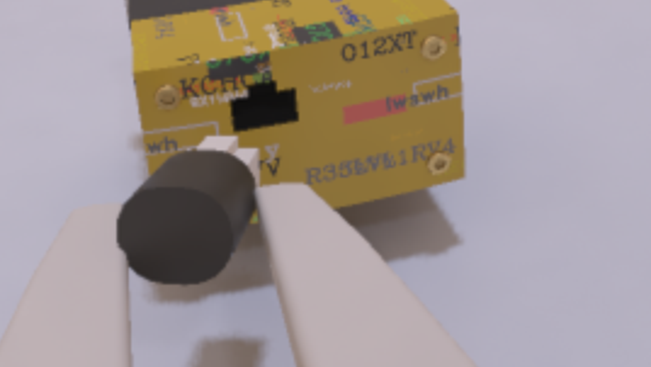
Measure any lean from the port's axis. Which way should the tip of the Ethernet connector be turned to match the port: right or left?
Left
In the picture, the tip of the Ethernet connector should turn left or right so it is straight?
left
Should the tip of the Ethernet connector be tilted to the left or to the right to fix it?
The tip should be tilted to the left.
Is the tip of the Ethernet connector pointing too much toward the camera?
No
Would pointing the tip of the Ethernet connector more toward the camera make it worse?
No
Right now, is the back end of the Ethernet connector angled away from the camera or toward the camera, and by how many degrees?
Toward the camera, 16.7 degrees
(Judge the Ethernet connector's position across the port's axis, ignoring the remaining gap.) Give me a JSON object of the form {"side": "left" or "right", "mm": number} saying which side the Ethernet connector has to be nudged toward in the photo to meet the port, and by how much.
{"side": "right", "mm": 9.2}
